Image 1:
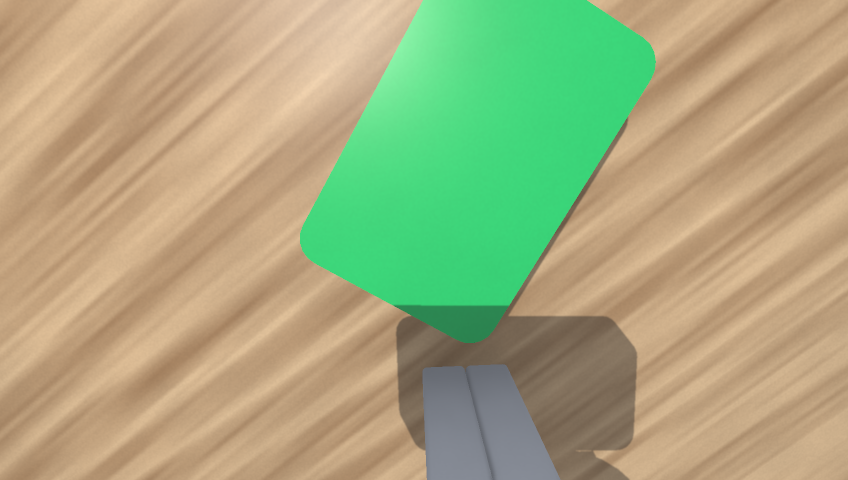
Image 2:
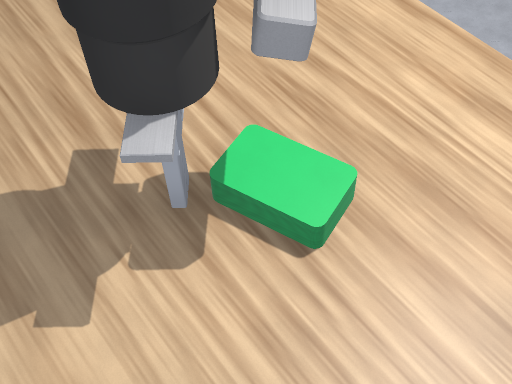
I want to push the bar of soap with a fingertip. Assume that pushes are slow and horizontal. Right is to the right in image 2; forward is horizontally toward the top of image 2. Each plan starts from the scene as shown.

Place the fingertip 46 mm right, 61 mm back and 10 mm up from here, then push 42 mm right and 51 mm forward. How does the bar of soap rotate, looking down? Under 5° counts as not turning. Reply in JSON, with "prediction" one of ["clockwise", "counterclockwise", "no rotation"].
{"prediction": "counterclockwise"}

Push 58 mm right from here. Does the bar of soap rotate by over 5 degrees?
No

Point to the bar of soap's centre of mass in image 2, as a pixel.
[282, 184]

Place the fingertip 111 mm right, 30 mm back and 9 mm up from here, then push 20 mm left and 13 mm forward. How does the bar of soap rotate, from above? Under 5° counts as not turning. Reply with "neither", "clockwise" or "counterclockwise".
neither

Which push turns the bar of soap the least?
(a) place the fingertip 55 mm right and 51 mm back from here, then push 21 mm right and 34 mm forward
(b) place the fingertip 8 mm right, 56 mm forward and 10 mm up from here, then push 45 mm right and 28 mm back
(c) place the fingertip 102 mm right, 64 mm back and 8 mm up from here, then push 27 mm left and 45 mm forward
(c)

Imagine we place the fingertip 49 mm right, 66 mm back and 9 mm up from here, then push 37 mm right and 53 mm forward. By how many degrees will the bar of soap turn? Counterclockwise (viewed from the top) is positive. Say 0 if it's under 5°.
38
